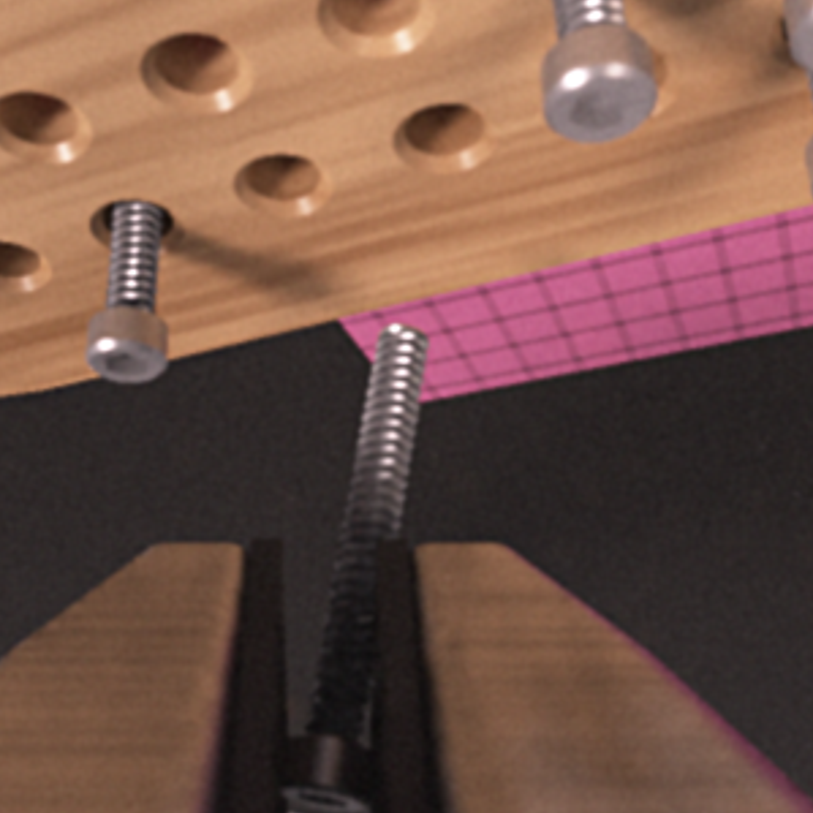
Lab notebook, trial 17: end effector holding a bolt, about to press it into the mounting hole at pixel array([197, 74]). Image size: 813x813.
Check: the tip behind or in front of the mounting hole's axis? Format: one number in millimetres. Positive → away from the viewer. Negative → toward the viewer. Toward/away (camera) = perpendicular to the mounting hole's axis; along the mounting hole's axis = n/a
10.7

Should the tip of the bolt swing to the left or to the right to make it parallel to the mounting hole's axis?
Left

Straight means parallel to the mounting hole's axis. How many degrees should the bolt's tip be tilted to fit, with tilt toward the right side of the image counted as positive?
-10°
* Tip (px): x=404, y=337
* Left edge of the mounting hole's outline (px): x=153, y=74
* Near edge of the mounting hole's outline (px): x=193, y=42
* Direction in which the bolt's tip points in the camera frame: [0.18, -0.89, 0.42]
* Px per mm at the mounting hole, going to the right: 19.8
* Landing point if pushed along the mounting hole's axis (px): x=400, y=208
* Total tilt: 10°
